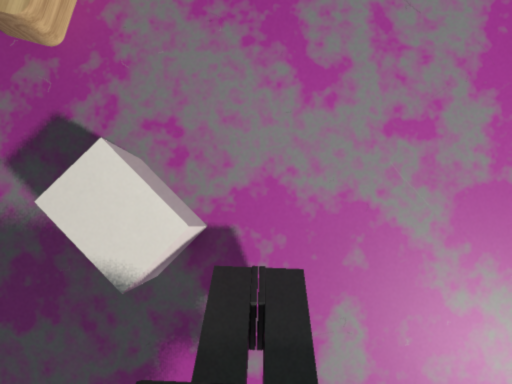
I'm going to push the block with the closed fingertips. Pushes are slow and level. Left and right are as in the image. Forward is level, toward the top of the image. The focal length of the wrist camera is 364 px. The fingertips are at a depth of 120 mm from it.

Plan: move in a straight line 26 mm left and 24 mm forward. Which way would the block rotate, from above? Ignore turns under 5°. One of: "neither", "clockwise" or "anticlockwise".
anticlockwise
